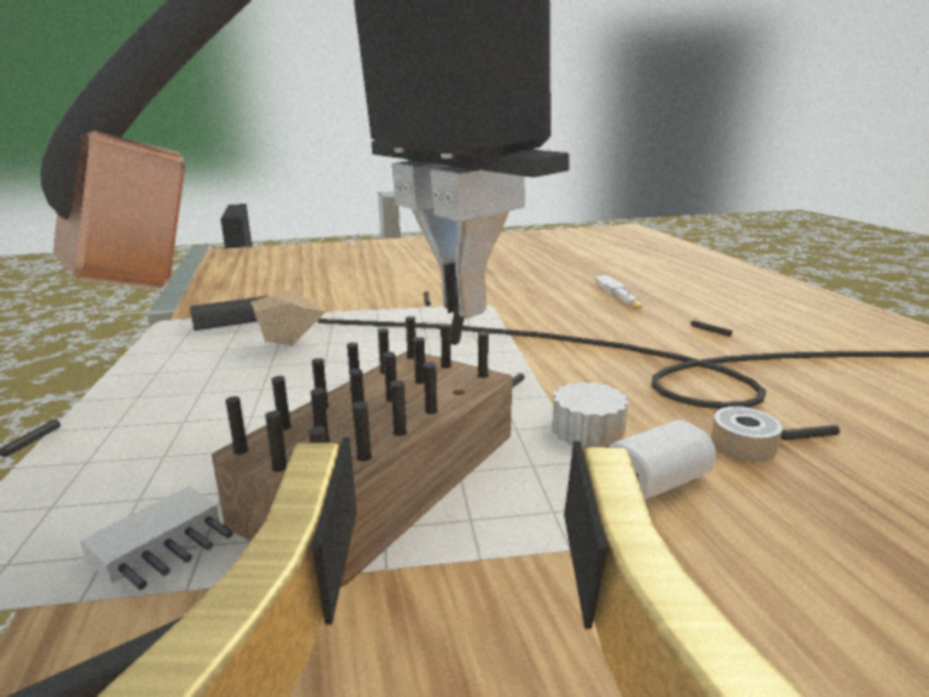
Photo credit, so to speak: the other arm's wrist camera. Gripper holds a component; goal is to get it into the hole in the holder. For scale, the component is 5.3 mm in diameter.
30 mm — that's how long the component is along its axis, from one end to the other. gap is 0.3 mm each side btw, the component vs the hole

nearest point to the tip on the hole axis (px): (458, 344)
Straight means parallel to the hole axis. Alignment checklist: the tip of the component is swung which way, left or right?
left
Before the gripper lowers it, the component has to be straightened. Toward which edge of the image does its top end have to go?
Left
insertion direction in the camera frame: [0.00, 0.93, 0.38]
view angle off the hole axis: 64 degrees
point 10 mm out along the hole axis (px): (458, 372)
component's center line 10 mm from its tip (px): (457, 323)
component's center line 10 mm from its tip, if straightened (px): (453, 323)
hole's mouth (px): (458, 392)
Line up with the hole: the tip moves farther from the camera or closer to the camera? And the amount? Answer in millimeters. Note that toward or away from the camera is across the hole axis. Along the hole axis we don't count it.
1.1 mm farther
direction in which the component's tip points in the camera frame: [-0.17, 0.92, 0.34]
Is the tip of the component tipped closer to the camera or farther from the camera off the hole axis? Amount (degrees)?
Unclear from this view: somewhere between 19 degrees closer and 11 degrees farther. A closer look or another angle would help.
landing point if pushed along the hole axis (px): (454, 393)
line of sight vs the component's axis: 70 degrees
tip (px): (453, 345)
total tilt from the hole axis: 10 degrees
